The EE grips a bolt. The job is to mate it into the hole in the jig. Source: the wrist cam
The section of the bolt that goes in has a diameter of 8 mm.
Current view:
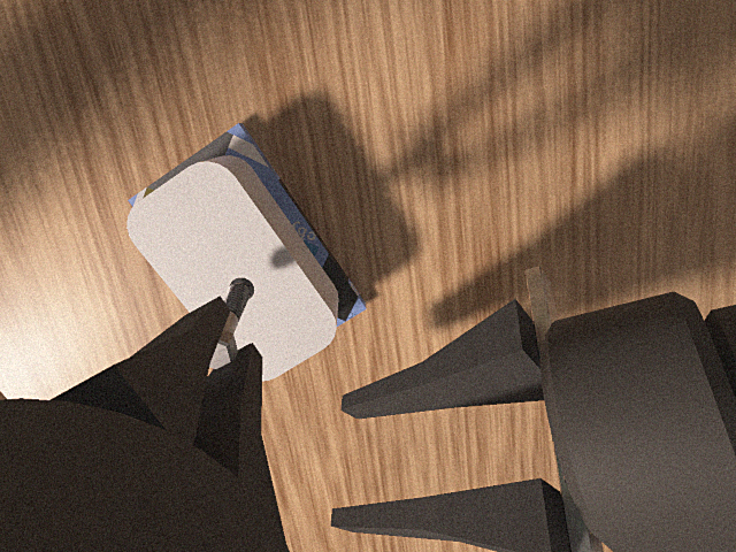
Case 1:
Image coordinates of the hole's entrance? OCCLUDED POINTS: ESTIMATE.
(241,289)
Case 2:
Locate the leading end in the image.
(239,291)
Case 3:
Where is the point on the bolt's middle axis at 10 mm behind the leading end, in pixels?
(231,308)
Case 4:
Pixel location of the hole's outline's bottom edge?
(242,301)
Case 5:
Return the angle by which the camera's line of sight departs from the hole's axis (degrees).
23
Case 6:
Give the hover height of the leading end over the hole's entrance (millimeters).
13.4
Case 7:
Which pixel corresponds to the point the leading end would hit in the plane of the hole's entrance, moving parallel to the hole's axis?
(247,279)
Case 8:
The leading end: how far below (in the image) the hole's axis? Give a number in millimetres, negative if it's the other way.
-3.8
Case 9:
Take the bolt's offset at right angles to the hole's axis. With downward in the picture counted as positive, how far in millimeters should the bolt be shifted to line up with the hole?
+3.8 mm
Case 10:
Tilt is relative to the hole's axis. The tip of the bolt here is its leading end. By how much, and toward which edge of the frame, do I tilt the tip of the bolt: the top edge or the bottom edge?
17° toward the bottom edge
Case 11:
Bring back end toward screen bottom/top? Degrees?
Toward screen top, 17°
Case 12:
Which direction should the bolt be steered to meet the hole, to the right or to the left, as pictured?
It should be steered to the left.
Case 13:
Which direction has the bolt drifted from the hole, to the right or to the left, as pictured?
It has drifted to the right.
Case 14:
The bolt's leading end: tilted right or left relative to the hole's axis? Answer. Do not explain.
Right
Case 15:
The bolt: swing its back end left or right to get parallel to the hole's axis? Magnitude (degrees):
5° right
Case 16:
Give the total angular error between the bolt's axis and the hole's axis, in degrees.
18
